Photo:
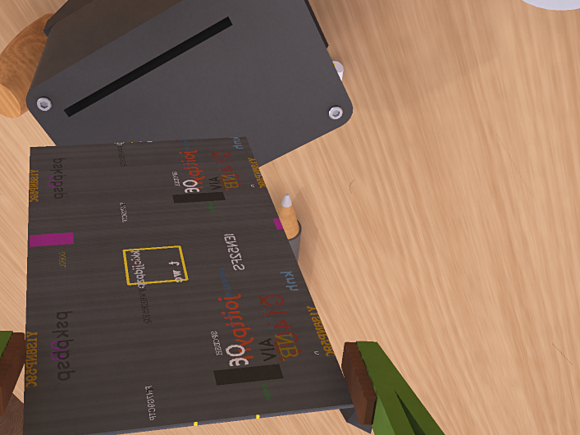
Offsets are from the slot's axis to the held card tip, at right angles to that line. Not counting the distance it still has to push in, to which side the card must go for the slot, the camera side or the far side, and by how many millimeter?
To the camera side, 4 mm.
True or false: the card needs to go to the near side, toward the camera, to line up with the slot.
True
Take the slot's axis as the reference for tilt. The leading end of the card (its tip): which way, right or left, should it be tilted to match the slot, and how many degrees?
Right, 7°
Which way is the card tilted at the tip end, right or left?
Left
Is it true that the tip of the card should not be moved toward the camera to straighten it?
Yes
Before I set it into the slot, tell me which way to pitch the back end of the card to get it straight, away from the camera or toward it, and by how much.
Toward the camera by 3°
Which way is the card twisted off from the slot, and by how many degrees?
Clockwise, 31°
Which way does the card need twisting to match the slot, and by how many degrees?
Counterclockwise, 31°
